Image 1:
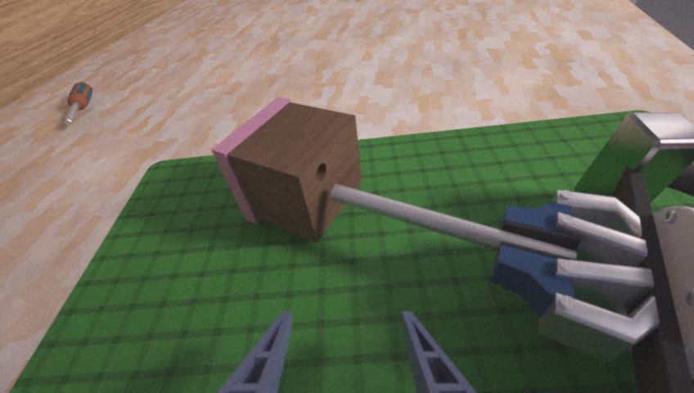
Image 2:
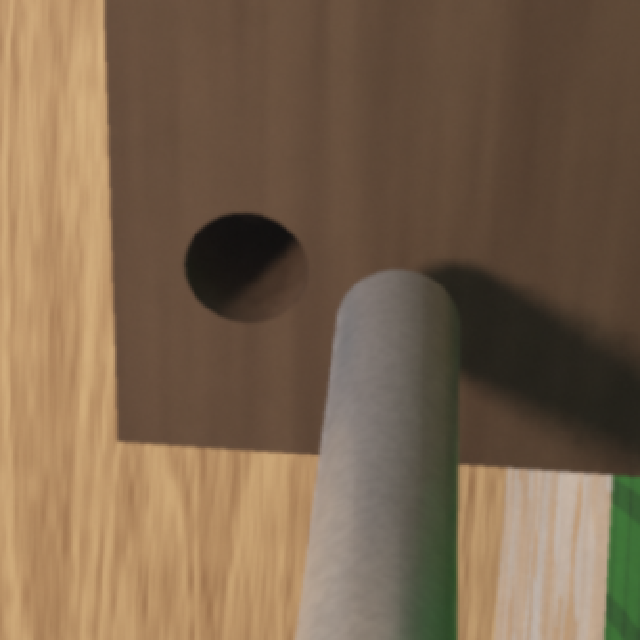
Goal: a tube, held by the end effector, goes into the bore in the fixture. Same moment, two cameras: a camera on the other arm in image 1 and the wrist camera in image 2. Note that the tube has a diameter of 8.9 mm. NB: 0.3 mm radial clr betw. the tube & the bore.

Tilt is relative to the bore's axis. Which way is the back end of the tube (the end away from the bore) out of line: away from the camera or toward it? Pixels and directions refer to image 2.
Toward it

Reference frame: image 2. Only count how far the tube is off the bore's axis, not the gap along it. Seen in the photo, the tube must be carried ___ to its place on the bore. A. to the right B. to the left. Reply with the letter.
B

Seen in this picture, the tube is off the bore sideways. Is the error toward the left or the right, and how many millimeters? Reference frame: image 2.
Toward the right, 11.8 mm

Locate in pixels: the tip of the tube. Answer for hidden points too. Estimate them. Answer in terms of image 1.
(334, 192)

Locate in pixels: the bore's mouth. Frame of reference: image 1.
(321, 172)

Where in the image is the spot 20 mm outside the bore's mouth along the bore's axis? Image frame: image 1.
(355, 182)

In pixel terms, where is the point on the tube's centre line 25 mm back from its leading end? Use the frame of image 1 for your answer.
(378, 205)

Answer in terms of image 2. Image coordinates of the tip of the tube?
(398, 324)

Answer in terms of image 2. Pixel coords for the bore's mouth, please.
(246, 268)

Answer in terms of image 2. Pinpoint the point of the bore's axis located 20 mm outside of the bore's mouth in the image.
(214, 411)

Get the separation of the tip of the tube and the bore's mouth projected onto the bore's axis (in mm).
6.4

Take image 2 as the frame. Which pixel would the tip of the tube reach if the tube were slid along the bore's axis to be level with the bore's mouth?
(401, 282)

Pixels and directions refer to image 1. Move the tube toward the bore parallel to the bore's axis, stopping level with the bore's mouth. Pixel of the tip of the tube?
(324, 189)
